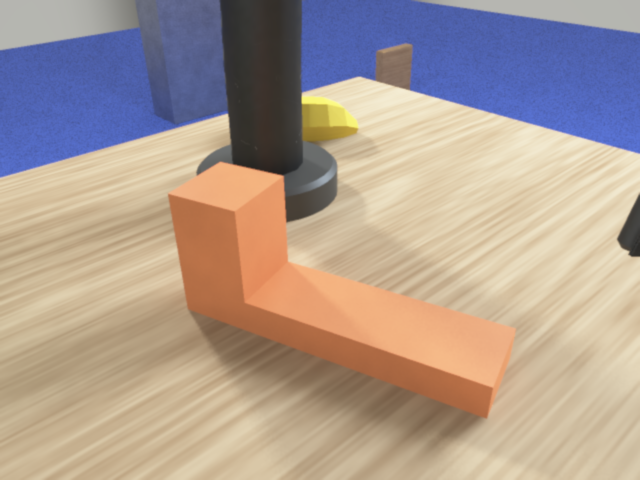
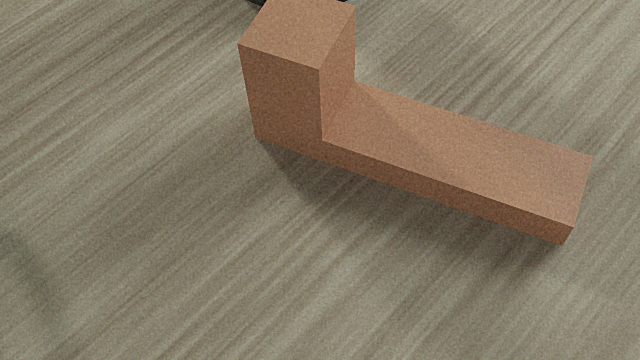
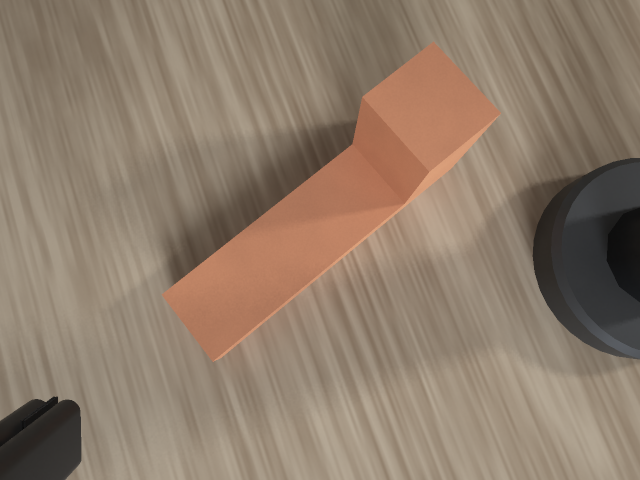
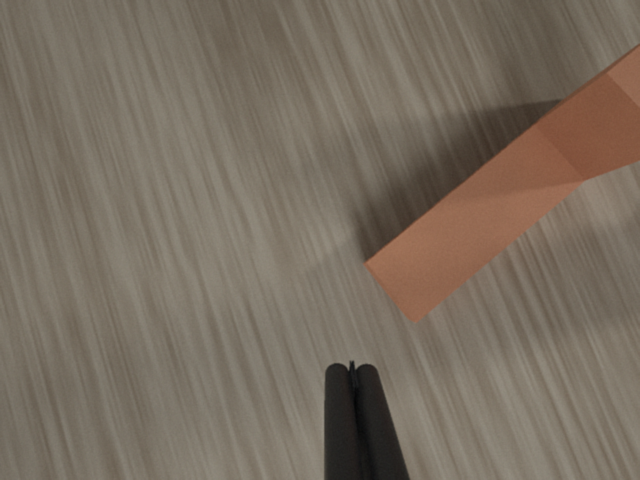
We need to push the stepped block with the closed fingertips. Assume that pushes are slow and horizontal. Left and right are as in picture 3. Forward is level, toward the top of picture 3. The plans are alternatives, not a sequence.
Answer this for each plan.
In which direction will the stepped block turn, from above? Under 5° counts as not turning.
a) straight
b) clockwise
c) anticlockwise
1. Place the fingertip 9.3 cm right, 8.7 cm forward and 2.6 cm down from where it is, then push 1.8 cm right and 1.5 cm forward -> a
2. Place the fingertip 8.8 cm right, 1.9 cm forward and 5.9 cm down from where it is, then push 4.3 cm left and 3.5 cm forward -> b
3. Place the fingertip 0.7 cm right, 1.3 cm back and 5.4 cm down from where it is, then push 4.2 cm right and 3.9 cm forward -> a
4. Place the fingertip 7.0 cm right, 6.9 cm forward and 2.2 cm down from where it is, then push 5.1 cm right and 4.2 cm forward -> a
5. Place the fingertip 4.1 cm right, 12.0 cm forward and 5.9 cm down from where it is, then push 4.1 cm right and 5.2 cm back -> c
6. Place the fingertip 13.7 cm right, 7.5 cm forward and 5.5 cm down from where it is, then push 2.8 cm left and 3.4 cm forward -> c
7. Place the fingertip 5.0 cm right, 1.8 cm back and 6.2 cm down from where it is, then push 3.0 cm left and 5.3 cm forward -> b
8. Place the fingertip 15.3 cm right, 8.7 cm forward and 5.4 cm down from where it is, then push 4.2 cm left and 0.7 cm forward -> c
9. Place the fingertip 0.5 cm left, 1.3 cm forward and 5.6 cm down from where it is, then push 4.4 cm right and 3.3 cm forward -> a
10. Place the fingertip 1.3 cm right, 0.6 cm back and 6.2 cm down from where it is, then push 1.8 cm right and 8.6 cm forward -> b
